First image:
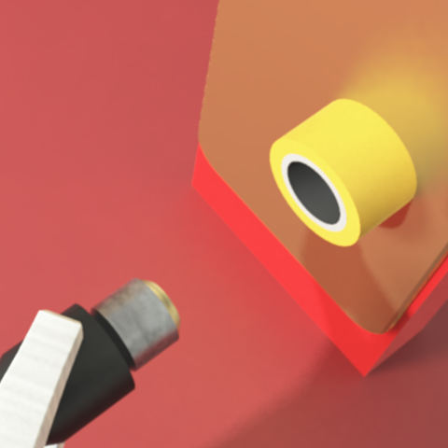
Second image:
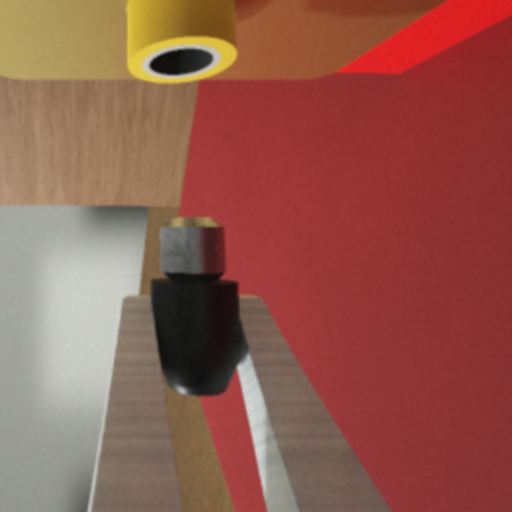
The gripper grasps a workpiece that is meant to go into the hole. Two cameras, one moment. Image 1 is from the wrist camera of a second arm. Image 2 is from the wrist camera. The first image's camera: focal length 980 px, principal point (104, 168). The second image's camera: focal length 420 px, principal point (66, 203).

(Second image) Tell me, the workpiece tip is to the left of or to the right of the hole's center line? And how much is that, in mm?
1.4 mm right
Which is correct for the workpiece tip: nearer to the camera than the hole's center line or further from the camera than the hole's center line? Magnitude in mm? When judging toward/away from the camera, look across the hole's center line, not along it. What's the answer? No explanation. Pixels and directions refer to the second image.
0.5 mm further
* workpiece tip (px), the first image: (163, 302)
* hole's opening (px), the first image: (313, 192)
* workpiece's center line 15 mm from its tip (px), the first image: (99, 349)
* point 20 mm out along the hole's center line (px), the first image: (235, 249)
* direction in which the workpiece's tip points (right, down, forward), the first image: [0.80, -0.53, 0.29]
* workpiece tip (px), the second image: (191, 218)
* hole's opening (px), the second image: (180, 62)
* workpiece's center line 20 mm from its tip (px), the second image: (194, 308)
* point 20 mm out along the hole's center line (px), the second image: (183, 145)
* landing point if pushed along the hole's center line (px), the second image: (186, 62)
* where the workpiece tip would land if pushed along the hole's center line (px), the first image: (311, 195)
